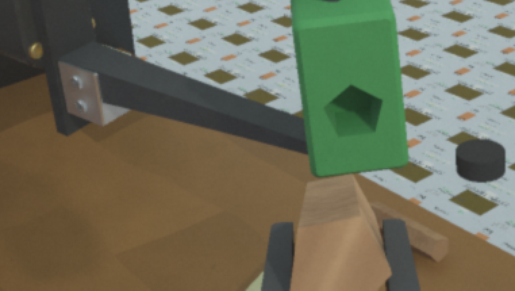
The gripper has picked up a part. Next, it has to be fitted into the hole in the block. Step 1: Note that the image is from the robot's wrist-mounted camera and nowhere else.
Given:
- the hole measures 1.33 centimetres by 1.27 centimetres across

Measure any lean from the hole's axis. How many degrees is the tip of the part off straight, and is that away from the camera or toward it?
26°, away from the camera

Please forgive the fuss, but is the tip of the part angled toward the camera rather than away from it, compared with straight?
No

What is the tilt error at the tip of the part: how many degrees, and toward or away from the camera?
26° away from the camera

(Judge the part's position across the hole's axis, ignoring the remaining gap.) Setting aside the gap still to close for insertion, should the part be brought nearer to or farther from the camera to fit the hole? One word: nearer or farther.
farther

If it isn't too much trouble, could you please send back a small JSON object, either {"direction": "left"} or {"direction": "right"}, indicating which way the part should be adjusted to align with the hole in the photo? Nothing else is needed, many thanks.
{"direction": "right"}

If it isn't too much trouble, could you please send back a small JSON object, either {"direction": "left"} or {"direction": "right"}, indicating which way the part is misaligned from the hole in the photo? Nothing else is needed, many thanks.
{"direction": "left"}

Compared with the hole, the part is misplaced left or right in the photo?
Left
